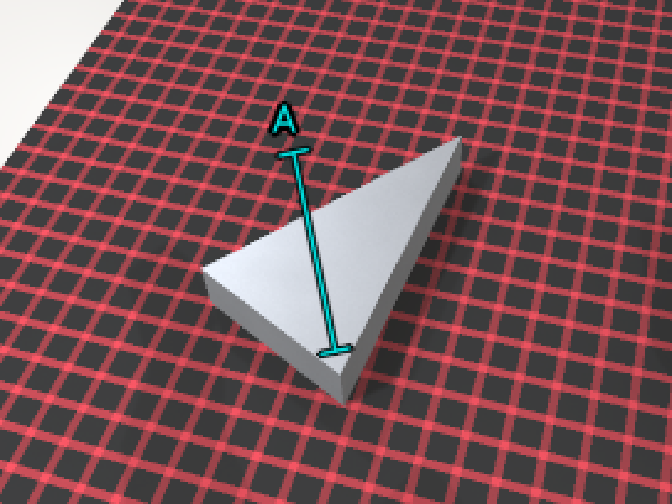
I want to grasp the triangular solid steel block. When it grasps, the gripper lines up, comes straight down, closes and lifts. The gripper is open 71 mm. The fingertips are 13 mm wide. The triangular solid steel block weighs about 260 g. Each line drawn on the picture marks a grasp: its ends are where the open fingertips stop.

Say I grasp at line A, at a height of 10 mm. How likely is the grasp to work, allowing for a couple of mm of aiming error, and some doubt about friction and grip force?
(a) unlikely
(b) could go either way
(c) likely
a
